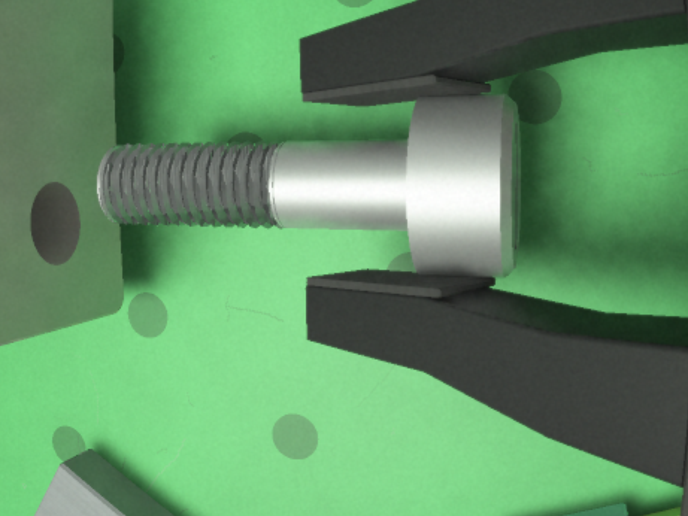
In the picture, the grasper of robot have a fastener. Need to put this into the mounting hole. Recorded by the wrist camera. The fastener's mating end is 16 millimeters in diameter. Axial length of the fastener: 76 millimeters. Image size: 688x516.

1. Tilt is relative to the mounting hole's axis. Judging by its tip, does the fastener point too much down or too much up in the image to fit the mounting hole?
up

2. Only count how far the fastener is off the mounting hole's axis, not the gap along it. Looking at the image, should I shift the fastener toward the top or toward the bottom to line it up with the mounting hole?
Shift it toward the bottom of the image.

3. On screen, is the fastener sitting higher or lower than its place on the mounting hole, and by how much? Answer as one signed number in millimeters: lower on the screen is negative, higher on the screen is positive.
+7.3 mm

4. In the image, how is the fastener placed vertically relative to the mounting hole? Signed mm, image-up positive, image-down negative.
+7.3 mm

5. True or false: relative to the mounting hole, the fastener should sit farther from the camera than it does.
False

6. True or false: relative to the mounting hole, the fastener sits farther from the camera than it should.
True

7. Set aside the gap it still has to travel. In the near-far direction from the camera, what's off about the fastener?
It's too far from the camera.
